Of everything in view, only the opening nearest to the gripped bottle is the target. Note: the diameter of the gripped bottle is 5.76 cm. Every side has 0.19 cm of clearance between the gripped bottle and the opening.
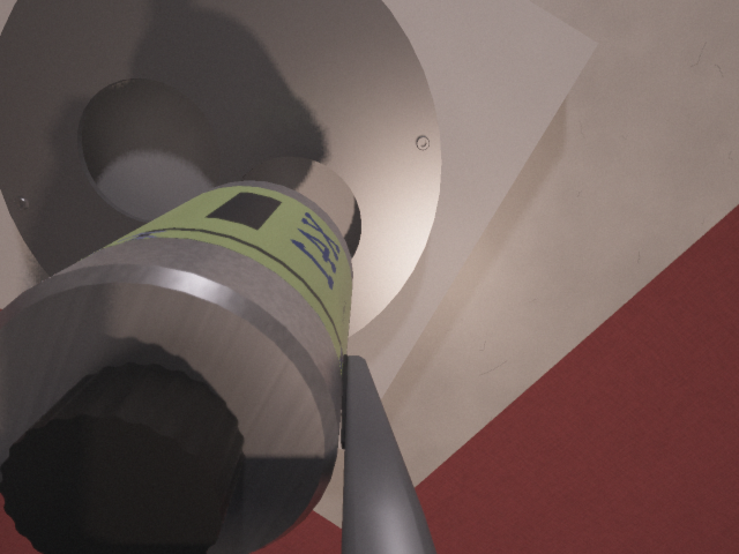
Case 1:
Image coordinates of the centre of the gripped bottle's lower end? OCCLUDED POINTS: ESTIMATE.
(260, 273)

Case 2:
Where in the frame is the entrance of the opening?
(294, 225)

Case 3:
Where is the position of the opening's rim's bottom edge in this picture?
(297, 288)

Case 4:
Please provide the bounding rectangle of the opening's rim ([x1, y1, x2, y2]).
[227, 156, 361, 287]

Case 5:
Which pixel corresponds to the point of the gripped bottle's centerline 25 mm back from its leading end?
(238, 306)

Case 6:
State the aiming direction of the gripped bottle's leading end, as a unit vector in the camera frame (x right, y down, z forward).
[0.00, -0.35, 0.94]

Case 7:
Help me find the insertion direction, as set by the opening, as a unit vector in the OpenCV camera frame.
[0.00, -0.34, 0.94]

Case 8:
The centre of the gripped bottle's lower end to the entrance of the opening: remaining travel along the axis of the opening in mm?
73 mm

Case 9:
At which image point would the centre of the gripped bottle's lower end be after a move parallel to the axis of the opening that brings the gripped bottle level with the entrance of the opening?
(295, 220)

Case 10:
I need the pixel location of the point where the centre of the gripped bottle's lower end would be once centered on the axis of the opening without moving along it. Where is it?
(259, 281)

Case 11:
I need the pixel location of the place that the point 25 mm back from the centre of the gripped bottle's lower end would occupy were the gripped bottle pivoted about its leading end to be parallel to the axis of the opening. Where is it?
(238, 305)

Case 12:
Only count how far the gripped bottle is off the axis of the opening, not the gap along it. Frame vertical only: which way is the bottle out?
Toward the top

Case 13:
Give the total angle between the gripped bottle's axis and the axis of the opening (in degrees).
0.7
